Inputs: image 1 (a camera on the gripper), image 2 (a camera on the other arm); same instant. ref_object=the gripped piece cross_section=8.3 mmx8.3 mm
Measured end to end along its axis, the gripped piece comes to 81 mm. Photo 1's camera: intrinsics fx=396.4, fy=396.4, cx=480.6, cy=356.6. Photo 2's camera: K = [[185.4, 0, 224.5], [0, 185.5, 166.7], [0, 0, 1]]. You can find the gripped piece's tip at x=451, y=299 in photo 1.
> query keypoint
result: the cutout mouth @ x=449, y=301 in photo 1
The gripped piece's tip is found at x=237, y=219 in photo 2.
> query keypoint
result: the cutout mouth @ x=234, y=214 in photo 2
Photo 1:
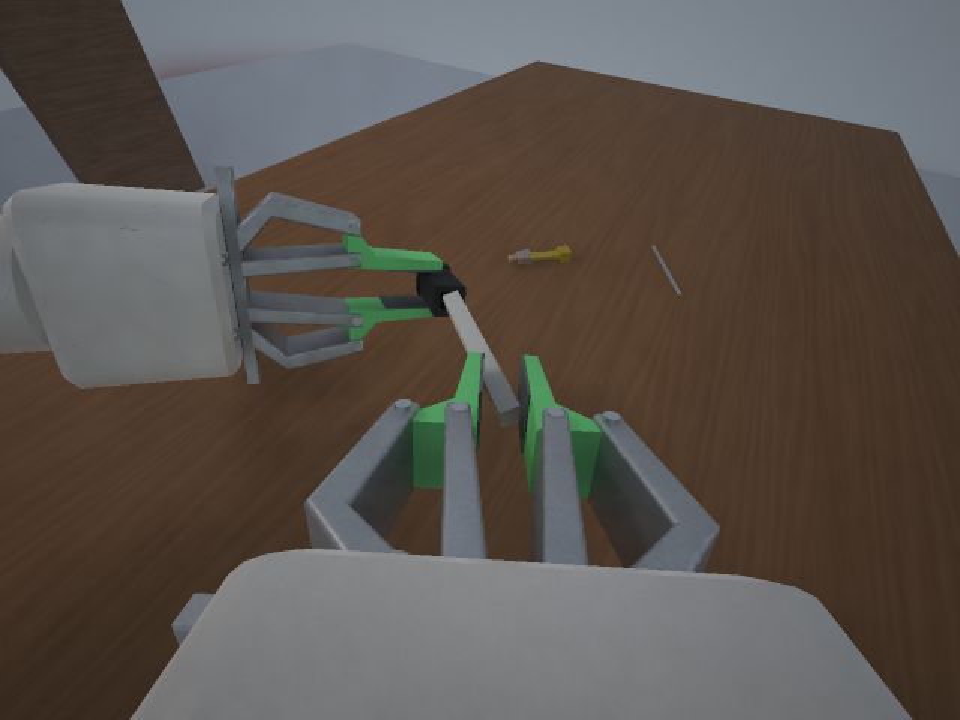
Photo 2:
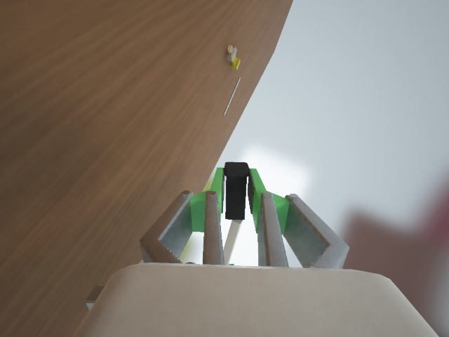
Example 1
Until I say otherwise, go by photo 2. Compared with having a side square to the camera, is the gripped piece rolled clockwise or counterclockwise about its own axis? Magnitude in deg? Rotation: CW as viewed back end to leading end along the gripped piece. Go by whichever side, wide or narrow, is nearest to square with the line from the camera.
Unclear from this view: probably between 24 degrees clockwise and 23 degrees counterclockwise. A closer look or another angle would help.
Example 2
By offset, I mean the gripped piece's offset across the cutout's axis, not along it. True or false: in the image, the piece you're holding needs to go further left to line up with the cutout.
True
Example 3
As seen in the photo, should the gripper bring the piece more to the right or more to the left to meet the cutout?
It should bring it more to the left.
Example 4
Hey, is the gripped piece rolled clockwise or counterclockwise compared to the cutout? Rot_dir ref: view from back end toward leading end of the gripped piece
counterclockwise
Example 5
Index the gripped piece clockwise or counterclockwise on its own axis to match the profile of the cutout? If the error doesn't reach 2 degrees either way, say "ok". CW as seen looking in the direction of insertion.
clockwise
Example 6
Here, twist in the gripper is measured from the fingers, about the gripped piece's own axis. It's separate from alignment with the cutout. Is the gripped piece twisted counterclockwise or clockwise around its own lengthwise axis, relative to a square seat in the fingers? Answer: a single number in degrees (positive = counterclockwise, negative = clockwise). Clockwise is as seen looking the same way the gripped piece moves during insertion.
+14
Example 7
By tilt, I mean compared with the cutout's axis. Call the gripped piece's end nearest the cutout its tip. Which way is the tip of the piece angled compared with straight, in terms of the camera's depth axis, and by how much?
Toward the camera, 2°
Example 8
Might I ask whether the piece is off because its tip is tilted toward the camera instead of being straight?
Yes
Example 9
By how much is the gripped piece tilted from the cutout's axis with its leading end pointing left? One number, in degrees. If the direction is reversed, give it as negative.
-12
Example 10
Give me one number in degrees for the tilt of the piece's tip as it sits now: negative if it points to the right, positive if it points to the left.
-12°
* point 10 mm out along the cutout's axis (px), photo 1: x=454, y=308
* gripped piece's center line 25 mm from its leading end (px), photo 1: x=465, y=327
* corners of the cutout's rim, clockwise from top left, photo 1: x=441, y=292, x=459, y=292, x=457, y=310, x=439, y=310
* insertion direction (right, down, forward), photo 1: [-0.31, -0.44, 0.85]
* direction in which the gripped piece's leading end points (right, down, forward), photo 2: [0.23, -0.92, -0.33]
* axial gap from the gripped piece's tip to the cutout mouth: 5 mm
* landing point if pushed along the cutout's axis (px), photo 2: x=237, y=214
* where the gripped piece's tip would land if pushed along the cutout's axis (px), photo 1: x=449, y=296
